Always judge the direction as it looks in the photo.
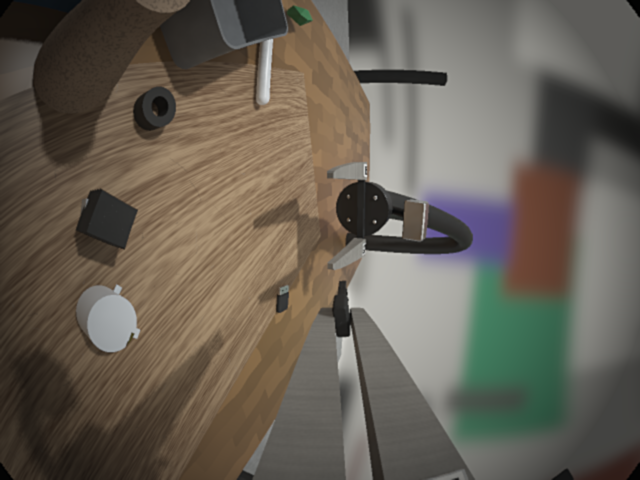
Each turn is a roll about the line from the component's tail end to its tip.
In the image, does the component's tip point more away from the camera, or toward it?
away
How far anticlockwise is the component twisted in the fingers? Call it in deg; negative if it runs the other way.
10
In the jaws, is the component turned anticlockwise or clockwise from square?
anticlockwise
